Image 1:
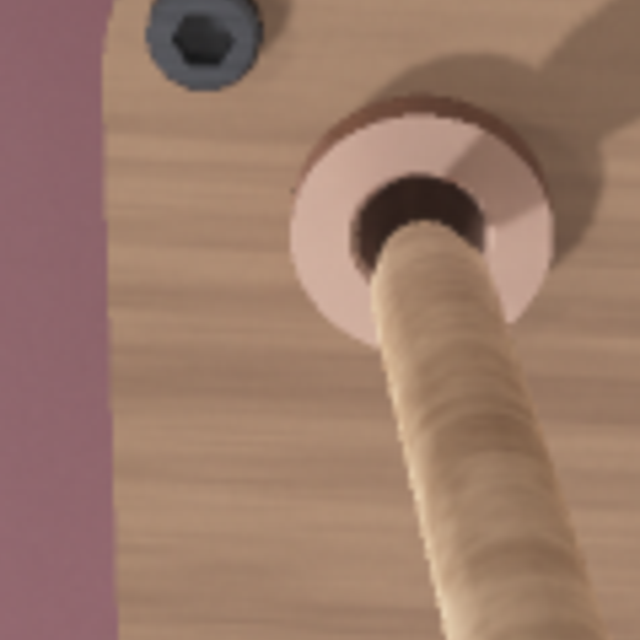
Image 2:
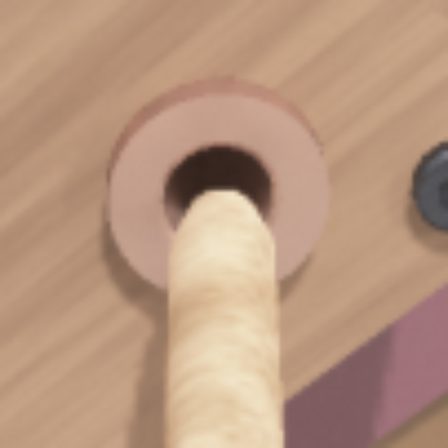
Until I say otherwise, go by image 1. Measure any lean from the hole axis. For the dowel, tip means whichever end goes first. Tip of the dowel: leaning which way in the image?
Left
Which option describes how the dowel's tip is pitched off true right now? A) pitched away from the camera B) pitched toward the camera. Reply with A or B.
A
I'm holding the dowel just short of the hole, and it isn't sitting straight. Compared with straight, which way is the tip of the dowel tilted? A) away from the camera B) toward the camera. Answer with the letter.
A
